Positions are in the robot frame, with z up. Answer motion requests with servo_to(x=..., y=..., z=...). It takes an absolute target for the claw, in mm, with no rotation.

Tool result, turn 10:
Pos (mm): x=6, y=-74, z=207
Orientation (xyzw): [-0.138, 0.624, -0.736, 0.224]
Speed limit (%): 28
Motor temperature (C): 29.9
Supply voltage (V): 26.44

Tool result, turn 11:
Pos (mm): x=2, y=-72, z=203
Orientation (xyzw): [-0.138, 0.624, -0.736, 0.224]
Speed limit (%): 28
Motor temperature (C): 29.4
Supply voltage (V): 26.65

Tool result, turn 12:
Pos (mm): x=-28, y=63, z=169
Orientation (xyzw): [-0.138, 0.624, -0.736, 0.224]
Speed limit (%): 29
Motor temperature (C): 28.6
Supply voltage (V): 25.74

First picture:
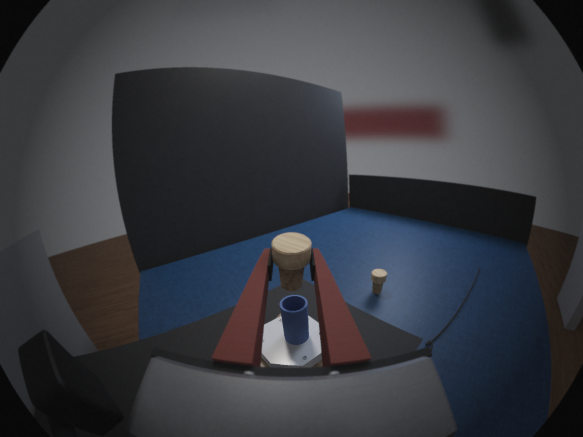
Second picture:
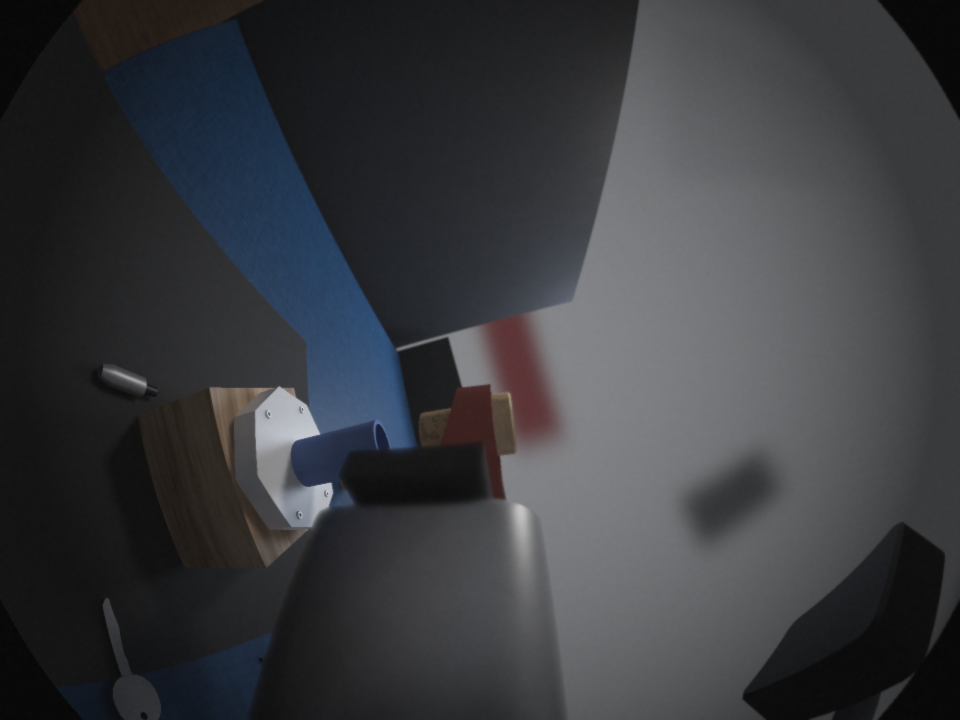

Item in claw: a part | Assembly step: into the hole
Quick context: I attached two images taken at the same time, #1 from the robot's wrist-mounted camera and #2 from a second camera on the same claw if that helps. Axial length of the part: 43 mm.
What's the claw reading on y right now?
63 mm

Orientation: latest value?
[-0.138, 0.624, -0.736, 0.224]

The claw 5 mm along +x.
servo_to(x=-23, y=63, z=169)
